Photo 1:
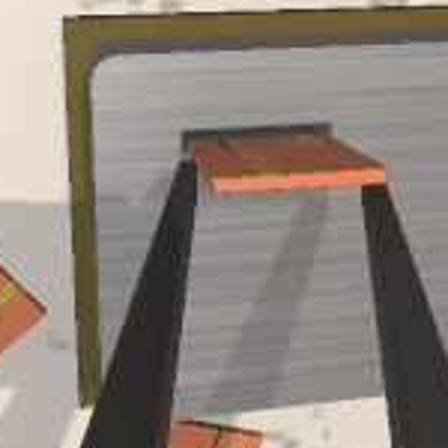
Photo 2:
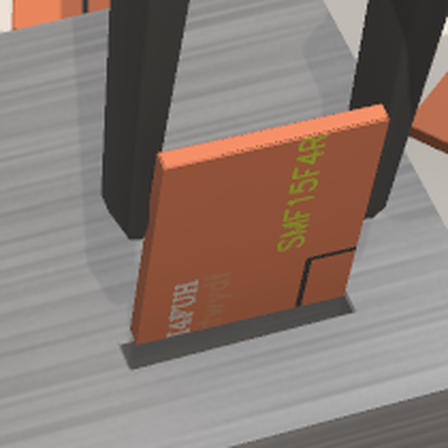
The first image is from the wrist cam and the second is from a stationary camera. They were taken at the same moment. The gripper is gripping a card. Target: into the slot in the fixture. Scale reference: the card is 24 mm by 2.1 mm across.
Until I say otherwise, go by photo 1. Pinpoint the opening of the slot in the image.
[257, 137]
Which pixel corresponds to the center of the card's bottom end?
[258, 143]
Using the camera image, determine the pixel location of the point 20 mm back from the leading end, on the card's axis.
[283, 165]
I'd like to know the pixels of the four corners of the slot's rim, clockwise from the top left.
[181, 131], [331, 123], [330, 143], [182, 152]
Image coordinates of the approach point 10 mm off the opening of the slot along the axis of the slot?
[271, 154]
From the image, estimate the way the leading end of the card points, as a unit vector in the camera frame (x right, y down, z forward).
[-0.19, -0.10, 0.98]
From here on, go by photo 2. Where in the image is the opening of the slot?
[237, 326]
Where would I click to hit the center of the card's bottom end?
[237, 313]
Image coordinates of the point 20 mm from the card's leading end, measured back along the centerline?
[259, 205]
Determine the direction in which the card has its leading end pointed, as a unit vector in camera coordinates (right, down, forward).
[-0.08, 0.56, 0.83]
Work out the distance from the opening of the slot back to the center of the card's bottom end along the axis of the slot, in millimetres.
1.6
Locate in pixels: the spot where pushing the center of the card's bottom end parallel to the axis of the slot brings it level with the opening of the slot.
[237, 322]
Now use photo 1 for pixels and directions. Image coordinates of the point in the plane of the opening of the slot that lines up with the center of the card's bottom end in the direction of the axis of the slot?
[256, 140]
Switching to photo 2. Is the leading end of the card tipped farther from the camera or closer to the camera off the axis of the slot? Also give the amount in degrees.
5.4° farther
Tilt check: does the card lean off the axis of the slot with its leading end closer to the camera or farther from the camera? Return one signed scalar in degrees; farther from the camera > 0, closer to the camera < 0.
5.4
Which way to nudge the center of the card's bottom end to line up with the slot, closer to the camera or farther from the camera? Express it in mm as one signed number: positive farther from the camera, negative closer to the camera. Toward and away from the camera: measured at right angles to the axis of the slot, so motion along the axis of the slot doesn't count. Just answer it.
-0.5
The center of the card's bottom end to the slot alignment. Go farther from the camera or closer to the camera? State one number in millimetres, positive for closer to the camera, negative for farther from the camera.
0.5
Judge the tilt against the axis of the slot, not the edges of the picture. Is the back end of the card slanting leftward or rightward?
It slants rightward.
